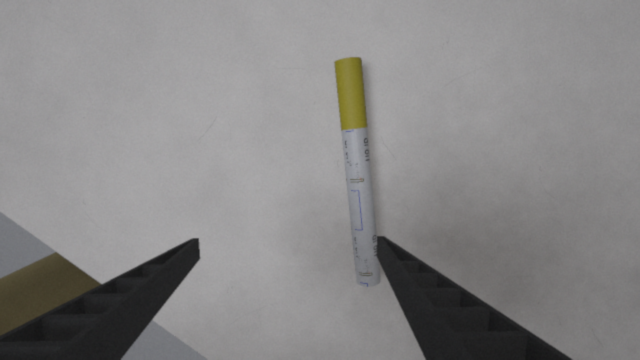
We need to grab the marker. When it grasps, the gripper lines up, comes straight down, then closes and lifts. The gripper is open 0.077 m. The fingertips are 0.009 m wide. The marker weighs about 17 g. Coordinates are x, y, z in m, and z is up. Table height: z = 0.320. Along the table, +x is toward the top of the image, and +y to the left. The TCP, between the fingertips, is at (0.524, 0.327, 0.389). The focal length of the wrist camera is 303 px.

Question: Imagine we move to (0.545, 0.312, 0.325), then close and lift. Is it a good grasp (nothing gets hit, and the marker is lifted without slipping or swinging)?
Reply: Yes

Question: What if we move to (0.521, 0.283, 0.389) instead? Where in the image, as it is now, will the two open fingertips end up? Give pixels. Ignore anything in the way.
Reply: (300, 254) and (473, 252)

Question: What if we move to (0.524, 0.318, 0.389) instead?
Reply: (219, 248) and (396, 245)

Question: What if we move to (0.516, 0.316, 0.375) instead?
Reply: (234, 252) and (392, 249)

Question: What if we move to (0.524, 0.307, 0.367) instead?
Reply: (255, 231) and (405, 229)

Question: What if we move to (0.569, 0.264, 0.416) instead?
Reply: (355, 146) and (585, 145)

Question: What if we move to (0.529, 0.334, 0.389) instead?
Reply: (181, 238) and (360, 236)
